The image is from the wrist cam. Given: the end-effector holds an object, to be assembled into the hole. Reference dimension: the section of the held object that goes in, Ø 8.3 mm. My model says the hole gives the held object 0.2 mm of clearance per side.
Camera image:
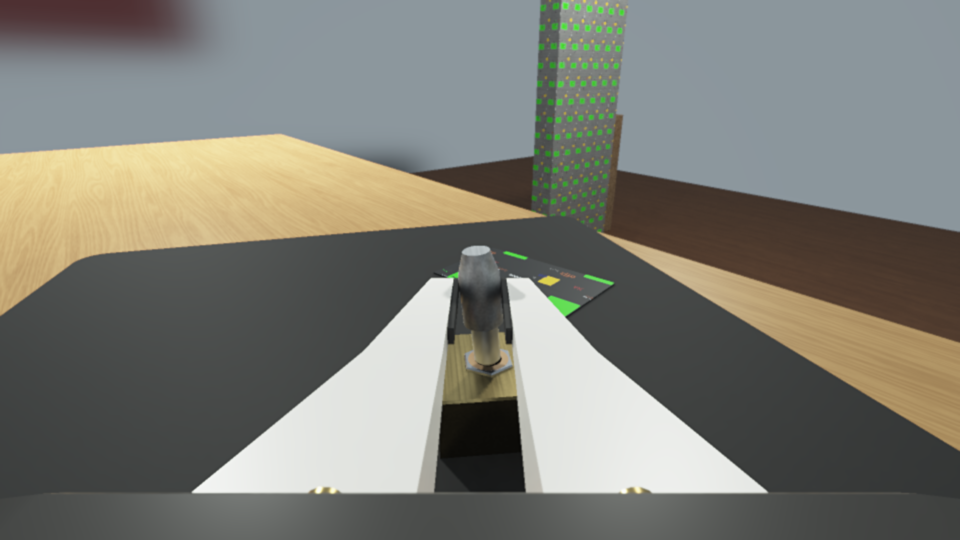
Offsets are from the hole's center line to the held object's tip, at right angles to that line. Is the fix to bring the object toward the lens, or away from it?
Away from the lens, 3 mm.
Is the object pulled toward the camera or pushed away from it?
pulled
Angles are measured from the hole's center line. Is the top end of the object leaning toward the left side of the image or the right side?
Left side
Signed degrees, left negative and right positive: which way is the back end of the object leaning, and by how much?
-5.6°
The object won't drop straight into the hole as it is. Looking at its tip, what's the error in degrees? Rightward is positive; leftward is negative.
+5.6°
